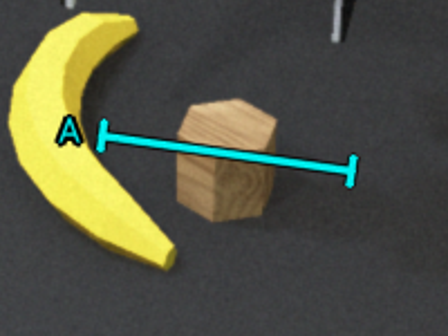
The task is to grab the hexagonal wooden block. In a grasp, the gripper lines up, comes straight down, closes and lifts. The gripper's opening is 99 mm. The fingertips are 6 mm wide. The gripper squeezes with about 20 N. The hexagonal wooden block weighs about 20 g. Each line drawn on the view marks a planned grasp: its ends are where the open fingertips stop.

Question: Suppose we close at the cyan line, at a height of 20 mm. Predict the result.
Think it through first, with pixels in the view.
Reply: Open fingertips: (102, 136) and (351, 171)
Way in: clear.
The fingers overlap it by 11 mm from their tips.
Width at the pads: 34 mm
Once gripped, the pads press on it head-on.
Weight: about 20 g
Center of mass: (226, 160), 2 mm horizontally from the middle of where it's gripped
The pads can hold that.
Answer: It's held firmly, and lifts cleanly.
